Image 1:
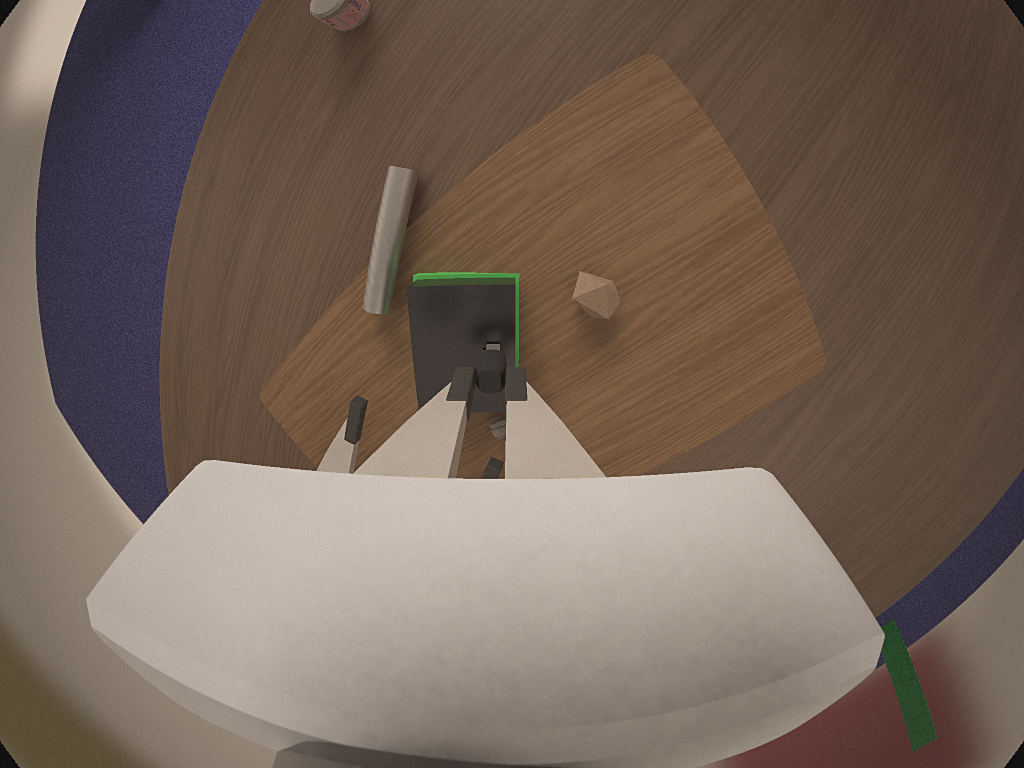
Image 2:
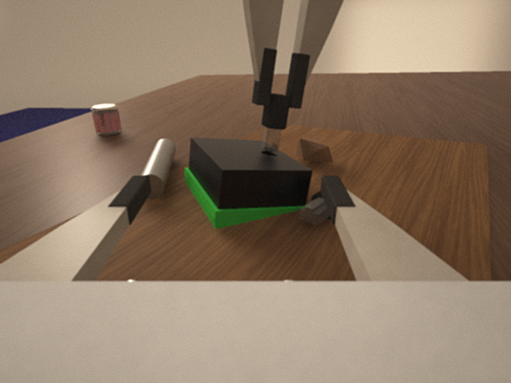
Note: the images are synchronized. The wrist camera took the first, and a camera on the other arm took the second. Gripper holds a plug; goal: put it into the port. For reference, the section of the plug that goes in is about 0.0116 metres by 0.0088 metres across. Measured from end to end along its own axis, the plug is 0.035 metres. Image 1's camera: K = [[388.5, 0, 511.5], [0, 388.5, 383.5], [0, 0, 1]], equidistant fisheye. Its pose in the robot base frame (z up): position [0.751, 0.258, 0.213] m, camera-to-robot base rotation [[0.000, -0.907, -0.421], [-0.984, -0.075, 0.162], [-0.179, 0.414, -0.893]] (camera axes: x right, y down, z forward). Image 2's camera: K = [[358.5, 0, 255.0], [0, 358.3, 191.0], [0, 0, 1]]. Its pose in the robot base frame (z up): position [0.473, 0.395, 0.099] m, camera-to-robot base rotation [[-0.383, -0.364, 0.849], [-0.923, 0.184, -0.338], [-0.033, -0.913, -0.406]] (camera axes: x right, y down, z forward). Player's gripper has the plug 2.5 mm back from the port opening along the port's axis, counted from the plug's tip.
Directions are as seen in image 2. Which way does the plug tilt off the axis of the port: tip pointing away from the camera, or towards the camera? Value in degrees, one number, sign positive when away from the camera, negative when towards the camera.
0

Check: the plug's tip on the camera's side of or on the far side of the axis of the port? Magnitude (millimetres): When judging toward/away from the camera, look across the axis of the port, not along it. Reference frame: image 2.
0 mm

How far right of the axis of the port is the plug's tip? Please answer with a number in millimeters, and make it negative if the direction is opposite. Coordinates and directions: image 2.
0

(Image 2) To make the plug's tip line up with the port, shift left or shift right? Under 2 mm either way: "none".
none

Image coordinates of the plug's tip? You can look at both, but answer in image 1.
(493, 354)

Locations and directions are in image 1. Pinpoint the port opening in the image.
(493, 352)

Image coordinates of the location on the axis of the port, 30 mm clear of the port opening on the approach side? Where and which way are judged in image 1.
(490, 375)

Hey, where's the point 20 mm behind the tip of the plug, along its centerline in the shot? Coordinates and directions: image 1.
(491, 368)

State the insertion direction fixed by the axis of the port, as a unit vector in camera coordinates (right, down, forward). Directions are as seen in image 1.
[0.00, -0.42, 0.91]

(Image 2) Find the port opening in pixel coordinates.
(269, 153)

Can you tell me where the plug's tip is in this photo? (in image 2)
(270, 149)

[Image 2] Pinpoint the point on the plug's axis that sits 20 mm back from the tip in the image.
(274, 119)

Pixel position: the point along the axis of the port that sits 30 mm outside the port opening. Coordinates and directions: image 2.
(276, 107)

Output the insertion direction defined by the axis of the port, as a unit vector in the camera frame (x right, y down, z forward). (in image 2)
[-0.13, 0.93, 0.34]

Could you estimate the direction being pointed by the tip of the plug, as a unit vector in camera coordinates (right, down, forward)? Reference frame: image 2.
[-0.13, 0.93, 0.33]

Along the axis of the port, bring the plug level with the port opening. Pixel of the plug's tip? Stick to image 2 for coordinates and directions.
(269, 153)

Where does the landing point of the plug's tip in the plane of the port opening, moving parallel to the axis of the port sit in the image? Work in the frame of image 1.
(493, 352)
